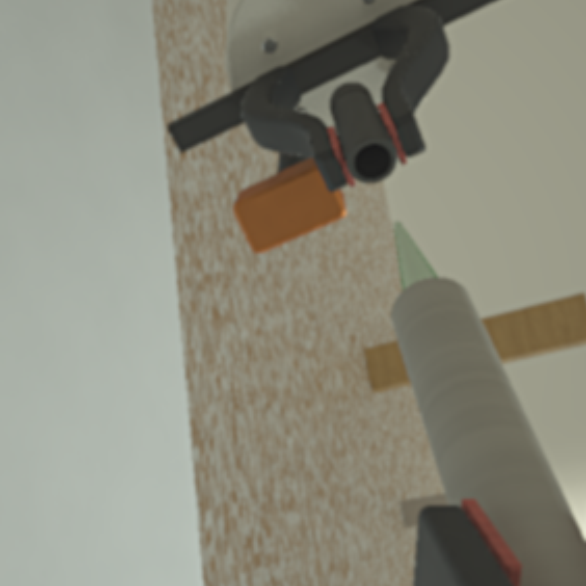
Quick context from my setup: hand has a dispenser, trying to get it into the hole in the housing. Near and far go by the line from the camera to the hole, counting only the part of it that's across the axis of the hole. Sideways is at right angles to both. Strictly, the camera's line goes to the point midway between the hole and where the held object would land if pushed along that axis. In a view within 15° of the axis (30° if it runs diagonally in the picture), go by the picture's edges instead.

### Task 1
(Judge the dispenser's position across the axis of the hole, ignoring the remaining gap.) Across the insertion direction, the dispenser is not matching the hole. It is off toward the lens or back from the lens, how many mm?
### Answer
Back from the lens, 2 mm.
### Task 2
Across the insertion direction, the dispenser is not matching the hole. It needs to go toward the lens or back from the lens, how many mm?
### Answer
Toward the lens, 2 mm.
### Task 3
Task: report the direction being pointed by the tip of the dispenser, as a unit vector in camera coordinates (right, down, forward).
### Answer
[-0.02, -0.60, 0.80]
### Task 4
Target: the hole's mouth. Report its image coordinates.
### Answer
[372, 161]
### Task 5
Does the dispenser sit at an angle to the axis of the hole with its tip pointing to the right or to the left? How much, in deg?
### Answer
Left, 0.3°
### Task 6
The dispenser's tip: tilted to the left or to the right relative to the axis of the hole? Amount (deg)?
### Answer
Left, 0.3°
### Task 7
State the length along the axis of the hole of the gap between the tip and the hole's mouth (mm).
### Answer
28 mm
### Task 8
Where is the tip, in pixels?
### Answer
[397, 225]
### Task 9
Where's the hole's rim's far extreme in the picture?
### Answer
[378, 177]
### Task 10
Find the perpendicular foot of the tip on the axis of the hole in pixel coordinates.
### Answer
[394, 219]
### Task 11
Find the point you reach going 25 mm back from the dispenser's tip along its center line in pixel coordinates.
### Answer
[423, 292]
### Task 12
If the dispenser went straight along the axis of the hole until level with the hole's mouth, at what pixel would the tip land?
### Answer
[375, 166]
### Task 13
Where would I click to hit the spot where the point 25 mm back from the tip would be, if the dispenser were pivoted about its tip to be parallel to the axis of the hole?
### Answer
[423, 292]
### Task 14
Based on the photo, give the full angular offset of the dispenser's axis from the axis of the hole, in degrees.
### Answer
0.3°
